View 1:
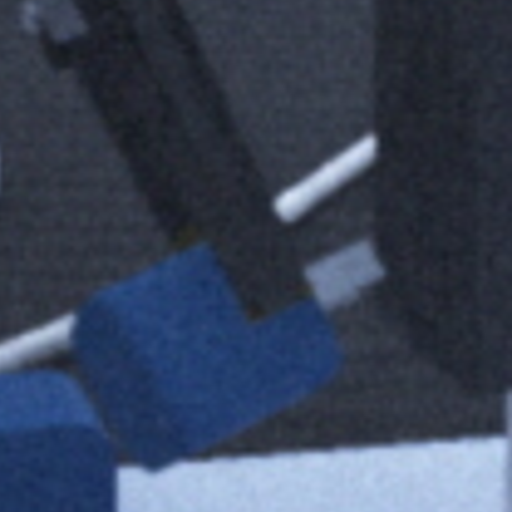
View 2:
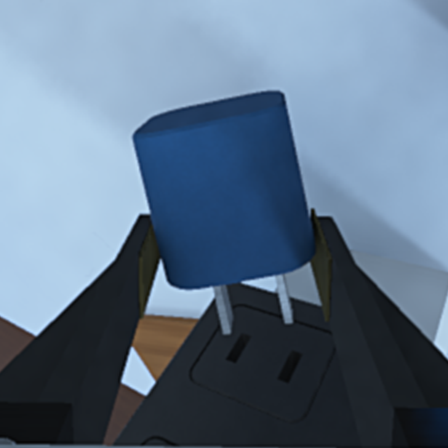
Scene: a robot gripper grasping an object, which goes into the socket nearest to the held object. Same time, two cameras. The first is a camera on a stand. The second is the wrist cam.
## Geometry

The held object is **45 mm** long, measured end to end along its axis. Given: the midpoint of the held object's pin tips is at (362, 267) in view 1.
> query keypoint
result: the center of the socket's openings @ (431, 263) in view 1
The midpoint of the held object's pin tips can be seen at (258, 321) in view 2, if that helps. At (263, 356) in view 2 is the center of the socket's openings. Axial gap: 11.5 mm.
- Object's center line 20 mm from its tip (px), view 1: (259, 319)
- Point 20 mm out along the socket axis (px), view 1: (314, 275)
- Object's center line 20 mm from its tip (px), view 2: (238, 230)
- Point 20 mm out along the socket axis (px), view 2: (247, 290)
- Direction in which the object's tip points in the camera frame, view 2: [0.21, 0.97, 0.12]
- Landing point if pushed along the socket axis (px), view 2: (267, 358)
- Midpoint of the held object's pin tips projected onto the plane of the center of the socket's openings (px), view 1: (428, 260)
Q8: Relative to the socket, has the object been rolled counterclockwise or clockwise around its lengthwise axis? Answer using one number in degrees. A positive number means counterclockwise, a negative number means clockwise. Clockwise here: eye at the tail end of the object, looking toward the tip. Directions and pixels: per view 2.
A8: 30.2
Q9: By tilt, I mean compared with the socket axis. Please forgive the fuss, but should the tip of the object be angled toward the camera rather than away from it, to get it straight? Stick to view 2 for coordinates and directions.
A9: No
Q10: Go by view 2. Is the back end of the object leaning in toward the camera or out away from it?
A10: away
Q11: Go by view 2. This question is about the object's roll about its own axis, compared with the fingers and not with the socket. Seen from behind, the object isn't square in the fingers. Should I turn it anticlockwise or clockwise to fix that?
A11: anticlockwise
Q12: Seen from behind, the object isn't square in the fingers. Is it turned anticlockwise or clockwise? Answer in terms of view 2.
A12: clockwise
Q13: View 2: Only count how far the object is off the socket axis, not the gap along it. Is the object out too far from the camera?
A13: No
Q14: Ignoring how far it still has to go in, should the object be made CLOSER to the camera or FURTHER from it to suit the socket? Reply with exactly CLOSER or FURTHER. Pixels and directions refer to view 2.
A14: FURTHER
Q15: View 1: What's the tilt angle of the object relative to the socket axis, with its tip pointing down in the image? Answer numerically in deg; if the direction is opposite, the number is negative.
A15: -18.5
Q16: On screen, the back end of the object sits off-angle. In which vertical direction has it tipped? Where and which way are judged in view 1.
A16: Down
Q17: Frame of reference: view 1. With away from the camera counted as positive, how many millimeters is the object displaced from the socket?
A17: 1.0 mm
